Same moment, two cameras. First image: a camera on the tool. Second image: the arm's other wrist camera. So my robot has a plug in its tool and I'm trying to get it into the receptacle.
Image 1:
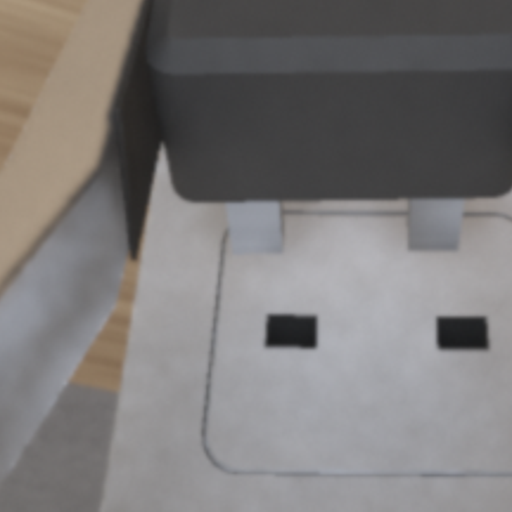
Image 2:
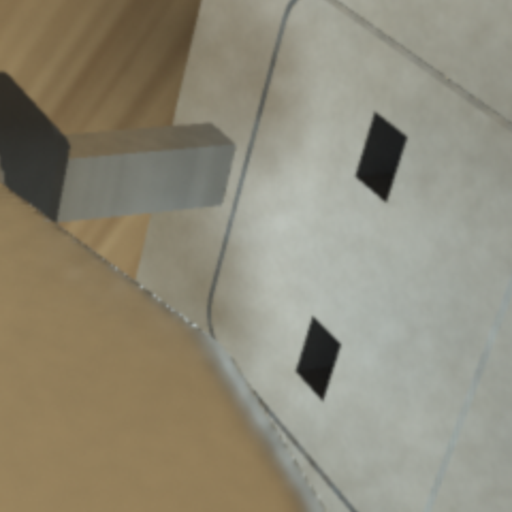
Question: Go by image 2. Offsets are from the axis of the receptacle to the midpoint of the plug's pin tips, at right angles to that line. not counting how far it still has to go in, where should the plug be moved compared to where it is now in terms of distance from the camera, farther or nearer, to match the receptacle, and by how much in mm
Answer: nearer, 8.0 mm
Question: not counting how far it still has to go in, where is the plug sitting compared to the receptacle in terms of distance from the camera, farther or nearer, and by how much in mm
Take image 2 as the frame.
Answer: farther, 8.0 mm
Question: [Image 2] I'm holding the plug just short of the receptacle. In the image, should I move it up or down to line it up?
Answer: down
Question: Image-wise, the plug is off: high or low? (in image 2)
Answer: High
